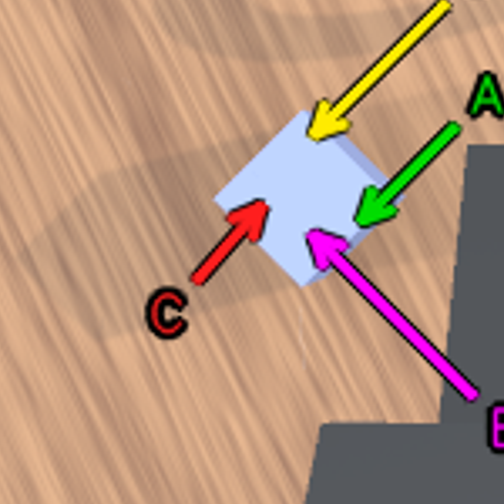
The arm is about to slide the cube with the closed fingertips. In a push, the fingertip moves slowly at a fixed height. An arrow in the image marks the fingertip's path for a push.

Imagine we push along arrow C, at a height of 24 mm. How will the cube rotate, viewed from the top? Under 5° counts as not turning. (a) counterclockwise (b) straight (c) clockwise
c
